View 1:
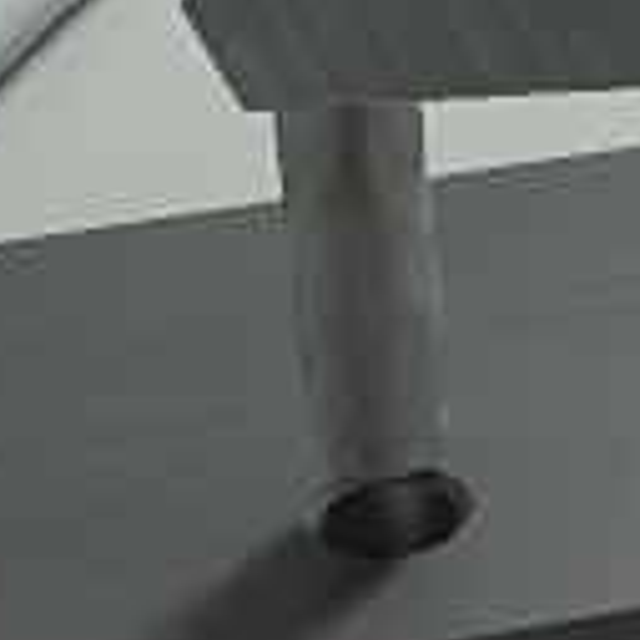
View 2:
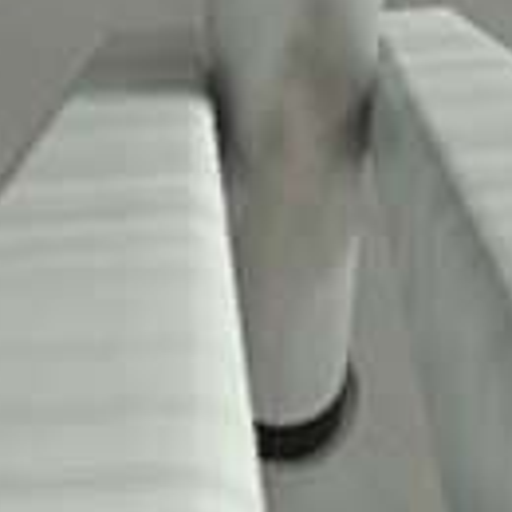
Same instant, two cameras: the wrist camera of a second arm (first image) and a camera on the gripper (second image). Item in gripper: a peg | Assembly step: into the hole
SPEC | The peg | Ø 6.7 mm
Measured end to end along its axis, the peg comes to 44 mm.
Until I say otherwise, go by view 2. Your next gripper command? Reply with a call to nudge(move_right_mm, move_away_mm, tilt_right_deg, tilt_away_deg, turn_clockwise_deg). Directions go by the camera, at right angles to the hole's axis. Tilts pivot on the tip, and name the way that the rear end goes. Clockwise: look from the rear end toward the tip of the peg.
nudge(0.1, 0.0, 0, 0, 0)
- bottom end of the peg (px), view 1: (379, 440)
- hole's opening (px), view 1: (388, 510)
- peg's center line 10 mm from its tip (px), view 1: (361, 257)
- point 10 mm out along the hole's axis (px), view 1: (370, 331)
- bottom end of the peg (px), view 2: (279, 358)
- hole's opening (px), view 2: (279, 391)
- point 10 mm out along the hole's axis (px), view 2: (282, 307)
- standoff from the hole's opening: 4 mm
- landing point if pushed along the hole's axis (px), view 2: (277, 390)
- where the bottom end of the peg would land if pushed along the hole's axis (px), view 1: (386, 510)
